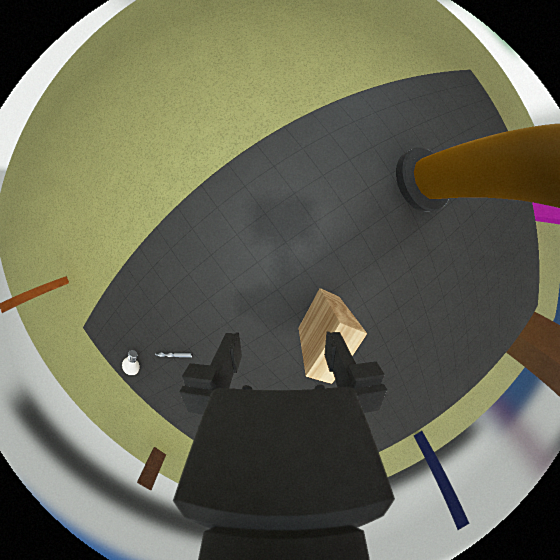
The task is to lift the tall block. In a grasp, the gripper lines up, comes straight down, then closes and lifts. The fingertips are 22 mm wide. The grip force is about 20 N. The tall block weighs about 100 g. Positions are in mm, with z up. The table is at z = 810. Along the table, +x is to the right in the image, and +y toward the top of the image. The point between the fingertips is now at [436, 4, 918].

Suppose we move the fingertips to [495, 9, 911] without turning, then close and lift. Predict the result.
The fingers miss it, and close on air.

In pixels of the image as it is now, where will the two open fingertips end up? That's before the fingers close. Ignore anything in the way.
[315, 335] and [388, 329]

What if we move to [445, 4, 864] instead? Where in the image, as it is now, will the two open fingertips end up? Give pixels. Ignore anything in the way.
[259, 315] and [324, 314]

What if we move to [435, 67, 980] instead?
[200, 293] and [366, 291]

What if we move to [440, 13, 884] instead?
[251, 315] and [323, 314]

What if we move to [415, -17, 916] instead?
[220, 362] and [298, 363]
